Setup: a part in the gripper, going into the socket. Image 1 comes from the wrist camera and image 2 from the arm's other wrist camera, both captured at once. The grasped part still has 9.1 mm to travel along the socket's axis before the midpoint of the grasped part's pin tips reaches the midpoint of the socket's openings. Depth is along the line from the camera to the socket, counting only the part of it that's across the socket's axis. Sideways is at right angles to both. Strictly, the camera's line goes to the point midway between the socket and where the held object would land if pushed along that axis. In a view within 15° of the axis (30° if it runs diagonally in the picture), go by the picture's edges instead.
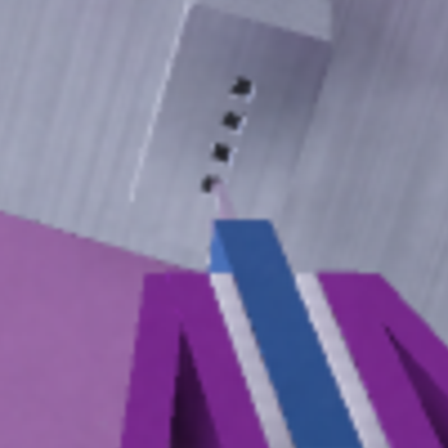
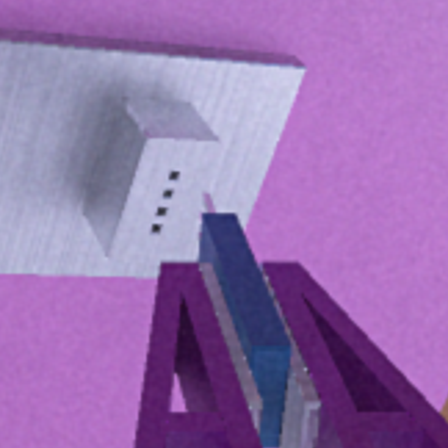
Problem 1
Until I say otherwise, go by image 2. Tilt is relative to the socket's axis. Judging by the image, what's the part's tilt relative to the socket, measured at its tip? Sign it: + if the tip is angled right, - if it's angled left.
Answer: 8°
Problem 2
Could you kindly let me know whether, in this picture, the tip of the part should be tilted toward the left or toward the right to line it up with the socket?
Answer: The tip should be tilted toward the left.
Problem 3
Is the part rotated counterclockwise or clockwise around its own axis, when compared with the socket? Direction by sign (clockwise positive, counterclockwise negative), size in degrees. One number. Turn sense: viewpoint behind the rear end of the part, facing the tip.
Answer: -12
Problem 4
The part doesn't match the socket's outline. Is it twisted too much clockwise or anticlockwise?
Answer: anticlockwise
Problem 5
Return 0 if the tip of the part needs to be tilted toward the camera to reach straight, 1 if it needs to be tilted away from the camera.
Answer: 0
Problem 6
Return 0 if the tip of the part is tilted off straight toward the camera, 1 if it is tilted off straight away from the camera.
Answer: 1
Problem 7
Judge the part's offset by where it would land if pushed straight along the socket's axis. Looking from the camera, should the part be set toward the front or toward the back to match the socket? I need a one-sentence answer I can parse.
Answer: It should be set toward the back.
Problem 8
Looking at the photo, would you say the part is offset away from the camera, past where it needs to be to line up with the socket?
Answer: No
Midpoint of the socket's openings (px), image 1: [227, 138]
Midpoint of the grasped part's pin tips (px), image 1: [213, 237]
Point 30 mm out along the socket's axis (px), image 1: [206, 335]
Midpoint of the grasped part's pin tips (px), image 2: [202, 224]
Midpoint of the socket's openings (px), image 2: [165, 203]
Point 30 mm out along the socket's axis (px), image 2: [282, 379]
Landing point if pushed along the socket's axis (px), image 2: [170, 179]
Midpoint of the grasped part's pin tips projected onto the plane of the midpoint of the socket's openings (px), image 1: [219, 183]
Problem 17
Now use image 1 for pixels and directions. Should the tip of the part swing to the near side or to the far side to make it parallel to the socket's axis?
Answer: Far side
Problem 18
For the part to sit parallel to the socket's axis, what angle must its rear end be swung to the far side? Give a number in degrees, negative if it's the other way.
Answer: -6
